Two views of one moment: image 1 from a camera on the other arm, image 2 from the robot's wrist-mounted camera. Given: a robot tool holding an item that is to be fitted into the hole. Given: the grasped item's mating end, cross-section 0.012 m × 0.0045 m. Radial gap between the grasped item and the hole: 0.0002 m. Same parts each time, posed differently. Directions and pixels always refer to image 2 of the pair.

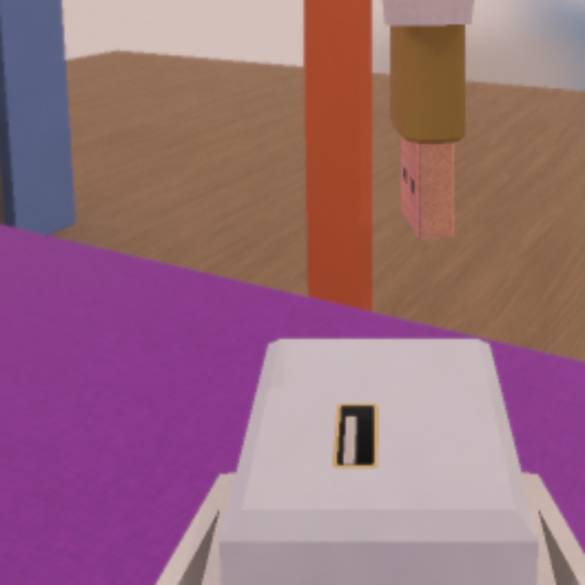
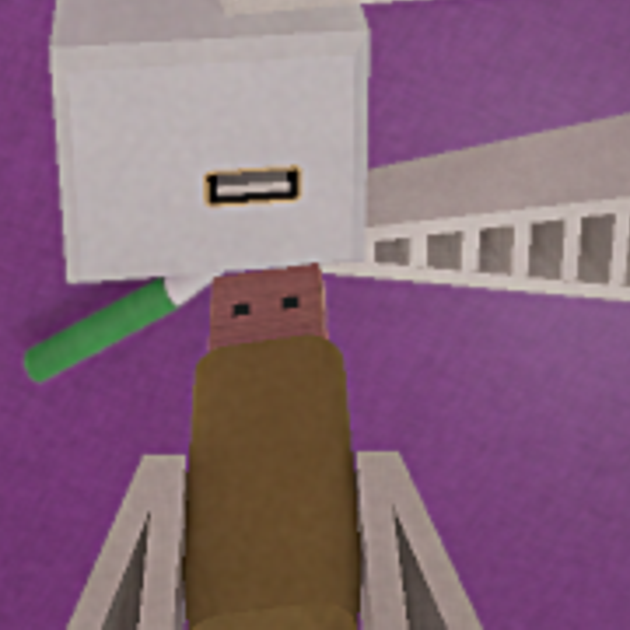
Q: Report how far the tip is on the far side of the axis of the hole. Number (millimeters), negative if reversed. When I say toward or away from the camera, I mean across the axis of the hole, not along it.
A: -9.2

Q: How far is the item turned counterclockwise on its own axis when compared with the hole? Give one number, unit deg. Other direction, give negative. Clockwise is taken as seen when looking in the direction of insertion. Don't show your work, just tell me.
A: 9
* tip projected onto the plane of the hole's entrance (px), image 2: (247, 128)

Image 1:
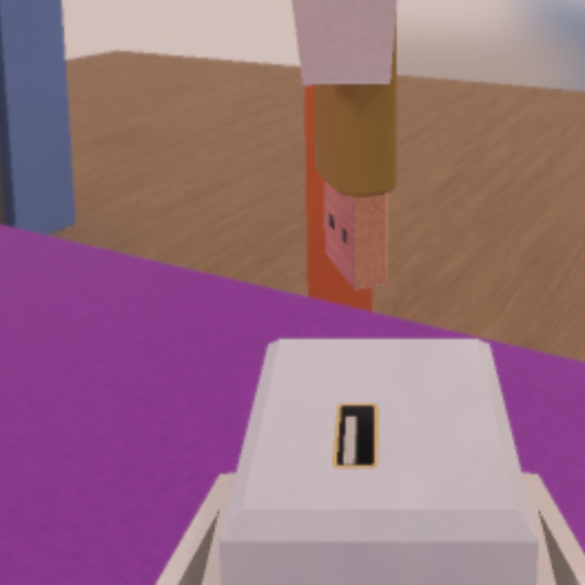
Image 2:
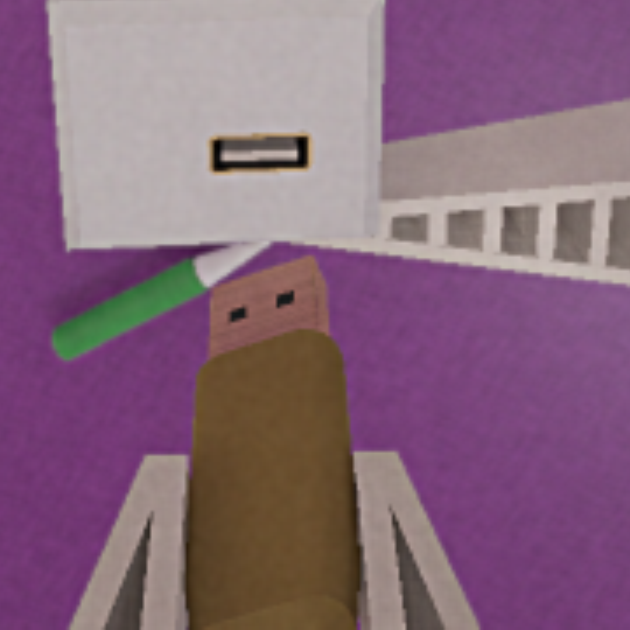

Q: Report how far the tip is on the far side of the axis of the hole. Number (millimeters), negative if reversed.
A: 0.0

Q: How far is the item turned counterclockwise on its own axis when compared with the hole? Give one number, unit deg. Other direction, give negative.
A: 21
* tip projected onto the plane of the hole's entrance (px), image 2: (260, 153)
